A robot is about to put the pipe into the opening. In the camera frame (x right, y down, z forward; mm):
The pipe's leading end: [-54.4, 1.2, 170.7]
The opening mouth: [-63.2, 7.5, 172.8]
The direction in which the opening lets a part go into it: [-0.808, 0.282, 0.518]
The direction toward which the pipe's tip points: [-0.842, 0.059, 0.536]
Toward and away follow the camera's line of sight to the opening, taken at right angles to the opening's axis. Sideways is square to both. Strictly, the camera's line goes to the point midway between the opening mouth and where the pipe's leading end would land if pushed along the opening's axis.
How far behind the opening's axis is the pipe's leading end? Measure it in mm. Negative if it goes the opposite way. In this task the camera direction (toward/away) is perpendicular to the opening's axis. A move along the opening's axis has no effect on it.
4
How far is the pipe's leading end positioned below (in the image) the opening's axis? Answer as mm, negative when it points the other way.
-3
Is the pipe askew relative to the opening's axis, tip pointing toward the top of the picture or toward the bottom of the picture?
up
